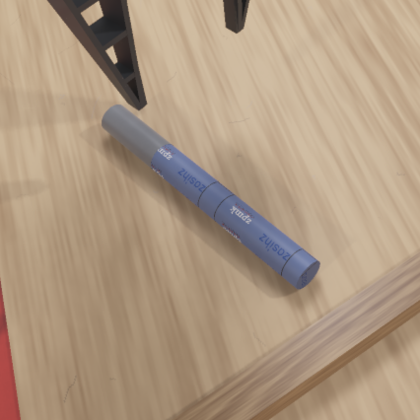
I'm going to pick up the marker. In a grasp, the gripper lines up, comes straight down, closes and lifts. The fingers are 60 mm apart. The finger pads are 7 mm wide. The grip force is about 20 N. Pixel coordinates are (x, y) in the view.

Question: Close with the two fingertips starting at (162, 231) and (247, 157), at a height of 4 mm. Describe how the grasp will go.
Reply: It's held firmly, and lifts cleanly.
